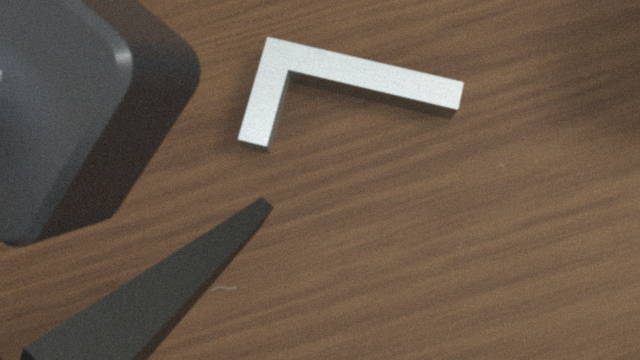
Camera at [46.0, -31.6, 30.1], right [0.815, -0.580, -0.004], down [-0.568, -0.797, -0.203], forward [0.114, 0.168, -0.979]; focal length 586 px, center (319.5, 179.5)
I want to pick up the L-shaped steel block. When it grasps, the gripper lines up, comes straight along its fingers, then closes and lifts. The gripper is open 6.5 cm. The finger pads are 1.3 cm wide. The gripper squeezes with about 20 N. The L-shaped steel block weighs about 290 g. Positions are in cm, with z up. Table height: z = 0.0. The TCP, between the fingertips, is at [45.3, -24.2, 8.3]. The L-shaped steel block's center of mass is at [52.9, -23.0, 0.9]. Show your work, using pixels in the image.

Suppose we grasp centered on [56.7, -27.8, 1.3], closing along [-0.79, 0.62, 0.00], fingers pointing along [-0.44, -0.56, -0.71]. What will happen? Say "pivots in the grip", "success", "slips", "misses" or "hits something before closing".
Open fingertips: [385, 113] and [512, 119]
Their height above the table: 1.3 cm
Way in: a finger hits the L-shaped steel block at [375, 83].
Answer: hits something before closing
